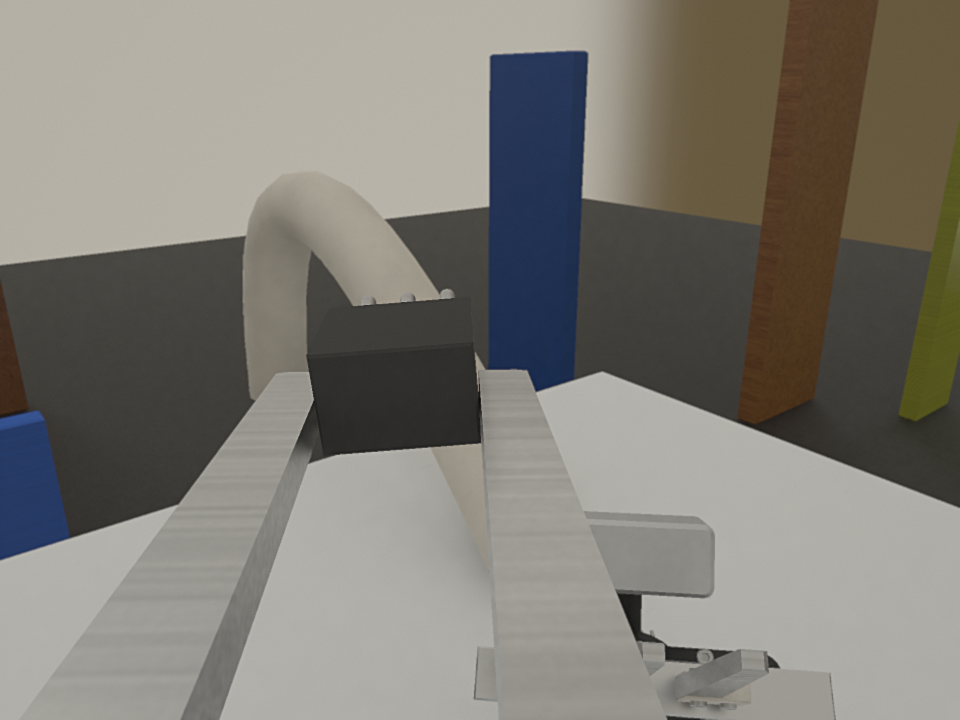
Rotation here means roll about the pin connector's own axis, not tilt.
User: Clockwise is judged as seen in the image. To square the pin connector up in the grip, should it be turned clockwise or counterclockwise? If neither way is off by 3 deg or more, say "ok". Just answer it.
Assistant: clockwise
